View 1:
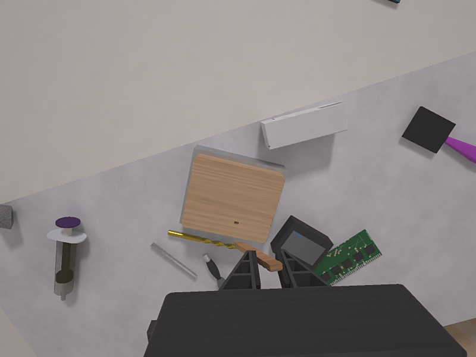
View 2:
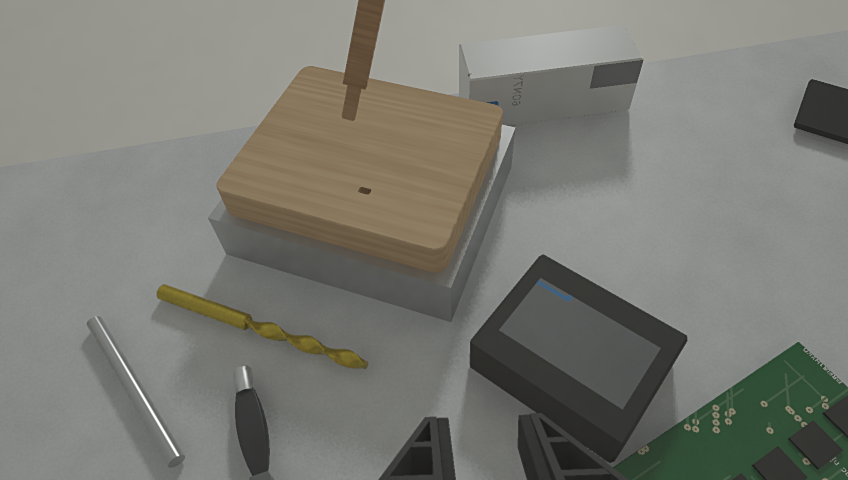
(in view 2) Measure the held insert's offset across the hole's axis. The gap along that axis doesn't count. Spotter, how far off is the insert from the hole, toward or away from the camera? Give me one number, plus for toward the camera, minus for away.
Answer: +1 mm

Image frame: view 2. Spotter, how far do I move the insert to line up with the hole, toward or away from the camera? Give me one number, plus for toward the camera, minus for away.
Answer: -1 mm

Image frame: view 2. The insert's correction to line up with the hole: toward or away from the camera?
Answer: Away

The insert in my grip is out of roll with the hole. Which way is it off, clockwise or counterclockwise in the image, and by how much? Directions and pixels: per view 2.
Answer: Counterclockwise, by 15°.

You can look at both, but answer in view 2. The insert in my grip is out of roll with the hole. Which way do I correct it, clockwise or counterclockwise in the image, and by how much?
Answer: Clockwise, by 15°.

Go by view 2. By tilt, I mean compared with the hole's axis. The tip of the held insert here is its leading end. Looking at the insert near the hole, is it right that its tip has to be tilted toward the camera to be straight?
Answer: No

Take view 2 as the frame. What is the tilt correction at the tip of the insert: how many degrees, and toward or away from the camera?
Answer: 16° away from the camera

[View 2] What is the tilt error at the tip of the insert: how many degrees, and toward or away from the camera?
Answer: 16° toward the camera

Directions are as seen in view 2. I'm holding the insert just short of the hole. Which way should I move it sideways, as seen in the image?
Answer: Right.

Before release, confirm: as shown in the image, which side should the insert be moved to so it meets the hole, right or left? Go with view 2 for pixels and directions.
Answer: Right

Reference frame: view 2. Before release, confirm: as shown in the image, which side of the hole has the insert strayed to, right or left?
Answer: Left

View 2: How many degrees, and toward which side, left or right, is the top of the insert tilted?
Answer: 20 degrees, right

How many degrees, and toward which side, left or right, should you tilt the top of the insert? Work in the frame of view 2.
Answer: 20 degrees, left
